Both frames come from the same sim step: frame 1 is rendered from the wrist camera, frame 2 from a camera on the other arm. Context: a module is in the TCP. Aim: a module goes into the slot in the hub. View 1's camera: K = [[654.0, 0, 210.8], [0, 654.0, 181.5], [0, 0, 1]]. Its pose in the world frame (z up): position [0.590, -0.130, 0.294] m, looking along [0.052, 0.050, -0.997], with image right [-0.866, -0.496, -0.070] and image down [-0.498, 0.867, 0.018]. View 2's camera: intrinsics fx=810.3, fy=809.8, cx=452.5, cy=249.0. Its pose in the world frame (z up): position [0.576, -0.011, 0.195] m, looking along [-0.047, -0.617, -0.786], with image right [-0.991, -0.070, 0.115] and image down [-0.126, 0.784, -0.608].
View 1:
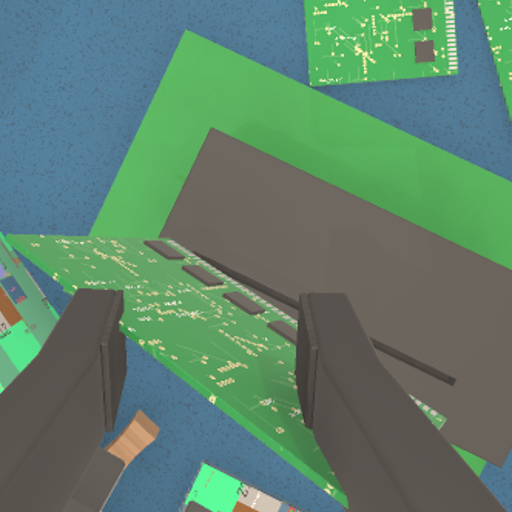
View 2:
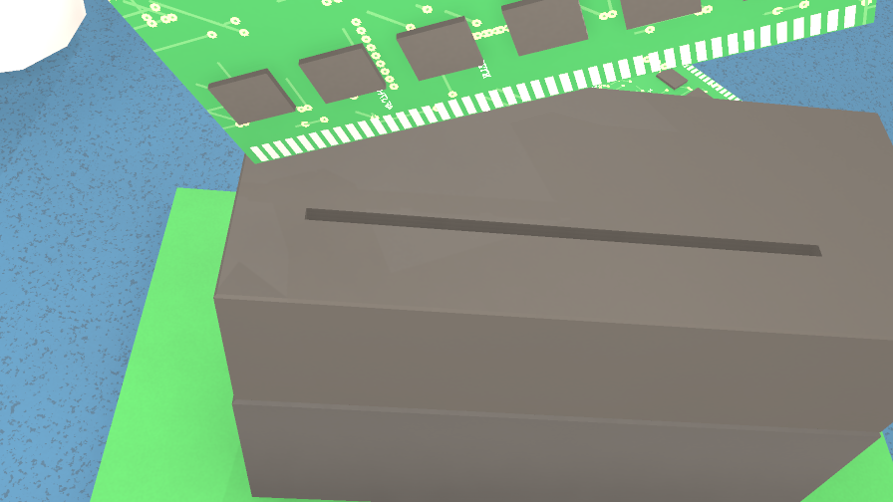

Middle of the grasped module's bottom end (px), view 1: (290, 320)
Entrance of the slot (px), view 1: (321, 317)
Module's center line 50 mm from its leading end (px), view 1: (193, 342)
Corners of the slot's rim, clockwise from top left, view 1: (197, 252), (452, 377), (448, 384), (194, 259)
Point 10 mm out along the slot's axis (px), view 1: (325, 325)
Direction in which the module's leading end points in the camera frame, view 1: [0.49, 0.09, 0.86]
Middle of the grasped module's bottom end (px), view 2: (530, 97)
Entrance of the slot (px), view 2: (570, 232)
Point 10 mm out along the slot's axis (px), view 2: (584, 194)
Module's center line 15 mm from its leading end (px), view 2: (500, 20)
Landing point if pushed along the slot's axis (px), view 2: (498, 226)
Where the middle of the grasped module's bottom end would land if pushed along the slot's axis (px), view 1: (285, 298)
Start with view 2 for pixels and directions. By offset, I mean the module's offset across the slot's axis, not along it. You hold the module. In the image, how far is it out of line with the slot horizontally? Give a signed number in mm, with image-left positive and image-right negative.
+12.1 mm
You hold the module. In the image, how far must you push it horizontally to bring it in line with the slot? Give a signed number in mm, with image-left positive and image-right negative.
-12.1 mm
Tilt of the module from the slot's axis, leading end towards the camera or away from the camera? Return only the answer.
Away
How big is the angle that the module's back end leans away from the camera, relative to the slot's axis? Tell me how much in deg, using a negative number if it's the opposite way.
-13.4
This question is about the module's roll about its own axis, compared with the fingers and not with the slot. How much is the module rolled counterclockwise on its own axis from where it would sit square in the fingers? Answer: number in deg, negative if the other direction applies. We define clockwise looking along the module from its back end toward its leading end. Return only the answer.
-27.7
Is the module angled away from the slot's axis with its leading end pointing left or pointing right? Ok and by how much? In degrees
Right, 23.0°
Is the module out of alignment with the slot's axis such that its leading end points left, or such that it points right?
Right
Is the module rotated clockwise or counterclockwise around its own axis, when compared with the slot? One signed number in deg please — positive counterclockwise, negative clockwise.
-1.1
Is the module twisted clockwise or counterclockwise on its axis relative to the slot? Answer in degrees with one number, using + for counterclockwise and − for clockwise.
-1.1
